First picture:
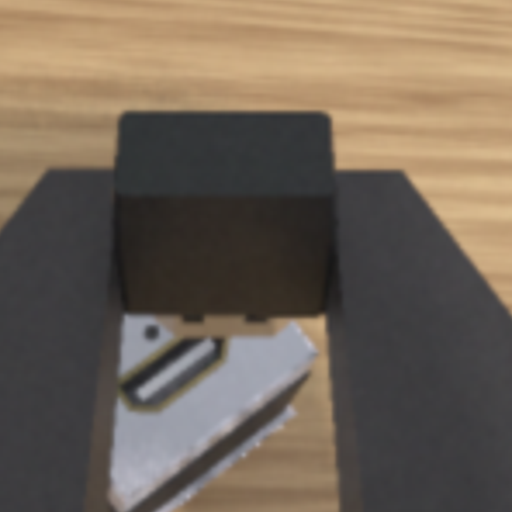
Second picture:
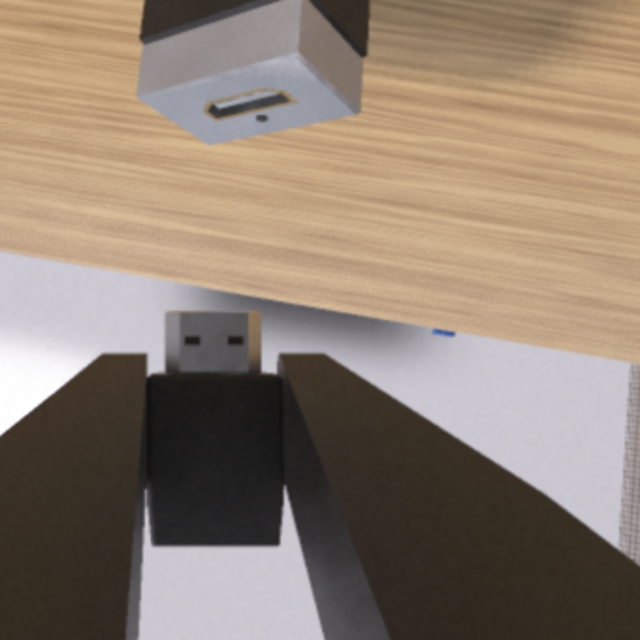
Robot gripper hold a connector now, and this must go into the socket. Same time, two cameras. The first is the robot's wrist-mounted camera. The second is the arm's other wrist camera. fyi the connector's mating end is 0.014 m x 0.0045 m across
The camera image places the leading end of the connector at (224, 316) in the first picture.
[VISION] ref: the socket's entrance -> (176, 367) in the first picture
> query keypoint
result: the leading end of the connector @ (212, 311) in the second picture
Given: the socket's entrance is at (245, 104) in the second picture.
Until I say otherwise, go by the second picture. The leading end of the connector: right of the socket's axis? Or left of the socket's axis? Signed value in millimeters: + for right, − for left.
-2.0
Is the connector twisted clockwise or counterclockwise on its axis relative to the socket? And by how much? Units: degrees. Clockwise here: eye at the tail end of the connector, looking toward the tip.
38 deg clockwise
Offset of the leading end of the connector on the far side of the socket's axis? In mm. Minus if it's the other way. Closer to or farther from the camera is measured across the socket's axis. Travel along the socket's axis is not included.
-3.2
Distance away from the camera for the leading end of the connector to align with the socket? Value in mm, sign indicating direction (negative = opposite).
+3.2
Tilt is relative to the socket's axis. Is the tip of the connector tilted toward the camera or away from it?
toward
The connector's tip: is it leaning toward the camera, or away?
toward
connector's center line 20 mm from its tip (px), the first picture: (224, 223)
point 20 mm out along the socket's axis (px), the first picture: (190, 325)
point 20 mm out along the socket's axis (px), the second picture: (234, 221)
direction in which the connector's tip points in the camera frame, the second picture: [0.00, -0.99, 0.10]
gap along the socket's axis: 35.2 mm
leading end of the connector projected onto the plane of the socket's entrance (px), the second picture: (233, 93)
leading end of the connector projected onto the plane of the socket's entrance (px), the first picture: (193, 392)
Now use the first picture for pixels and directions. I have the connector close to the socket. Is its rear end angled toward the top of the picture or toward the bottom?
Top
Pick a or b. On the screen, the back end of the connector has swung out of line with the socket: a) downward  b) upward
b
